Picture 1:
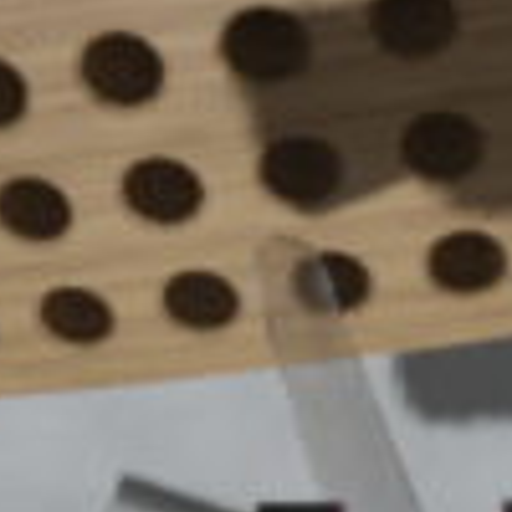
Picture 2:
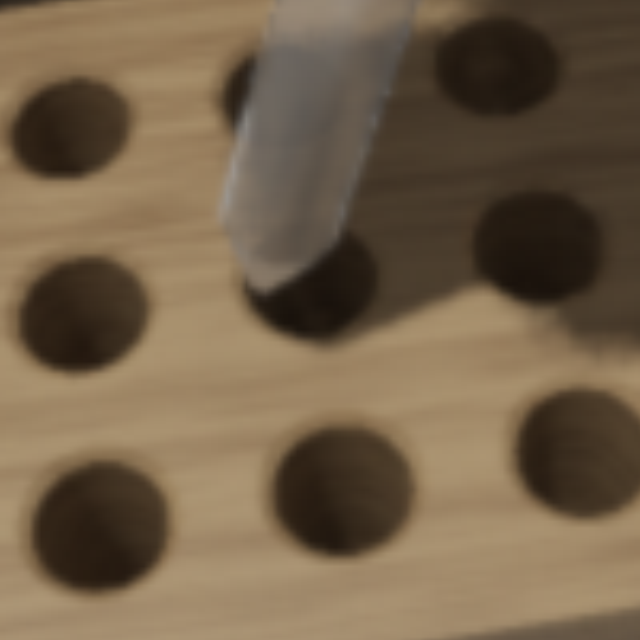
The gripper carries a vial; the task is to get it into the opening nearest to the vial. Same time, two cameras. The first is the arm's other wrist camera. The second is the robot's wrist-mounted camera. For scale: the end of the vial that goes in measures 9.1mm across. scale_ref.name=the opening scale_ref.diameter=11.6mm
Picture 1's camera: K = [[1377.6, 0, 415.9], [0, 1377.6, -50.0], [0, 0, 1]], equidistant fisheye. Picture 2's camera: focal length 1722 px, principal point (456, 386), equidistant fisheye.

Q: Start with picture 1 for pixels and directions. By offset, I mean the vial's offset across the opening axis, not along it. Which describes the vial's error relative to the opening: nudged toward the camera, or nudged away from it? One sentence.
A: It's nudged away from the camera.
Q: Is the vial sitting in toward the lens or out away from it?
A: out
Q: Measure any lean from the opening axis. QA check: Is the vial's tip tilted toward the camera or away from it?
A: The tip is tilted 9° away from the camera.
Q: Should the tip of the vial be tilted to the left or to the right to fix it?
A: The tip should be tilted to the right.
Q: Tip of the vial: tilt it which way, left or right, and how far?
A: 14° to the right
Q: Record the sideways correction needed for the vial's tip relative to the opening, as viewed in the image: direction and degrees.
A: Right, 14°
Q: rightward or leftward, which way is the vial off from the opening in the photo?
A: leftward
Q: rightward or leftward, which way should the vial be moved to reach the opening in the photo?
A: rightward
